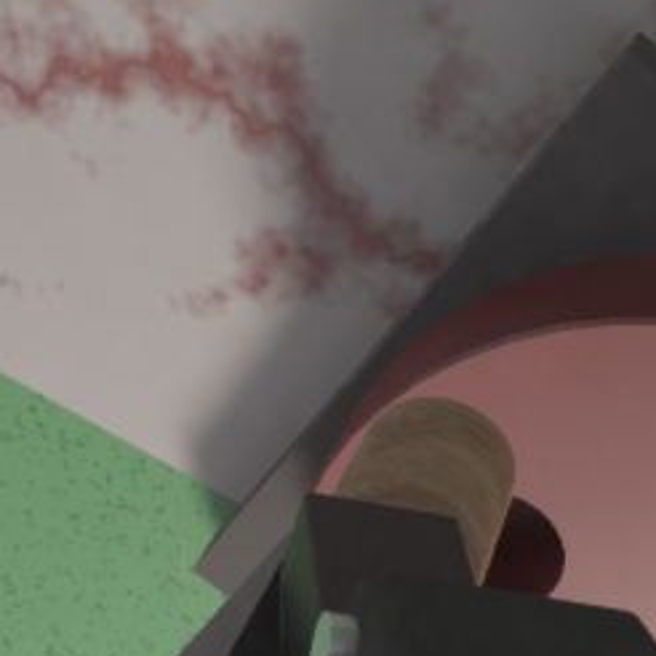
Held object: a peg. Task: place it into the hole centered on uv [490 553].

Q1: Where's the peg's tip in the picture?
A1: (436, 468)
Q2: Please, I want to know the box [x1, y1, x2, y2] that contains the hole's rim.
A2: [419, 491, 565, 612]
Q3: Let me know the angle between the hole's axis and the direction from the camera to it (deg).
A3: 35
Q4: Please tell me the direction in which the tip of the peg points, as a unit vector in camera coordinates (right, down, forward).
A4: [0.34, -0.58, 0.74]
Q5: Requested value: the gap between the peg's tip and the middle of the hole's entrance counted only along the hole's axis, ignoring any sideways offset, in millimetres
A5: 26
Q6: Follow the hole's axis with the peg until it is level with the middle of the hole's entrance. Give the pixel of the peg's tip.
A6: (480, 369)
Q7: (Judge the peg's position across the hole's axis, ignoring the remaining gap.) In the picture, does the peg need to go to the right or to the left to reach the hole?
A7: It needs to go to the right.
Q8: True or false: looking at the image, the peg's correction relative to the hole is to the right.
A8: True
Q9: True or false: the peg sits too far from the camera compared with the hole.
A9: False
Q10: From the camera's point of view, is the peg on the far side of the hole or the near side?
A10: The near side
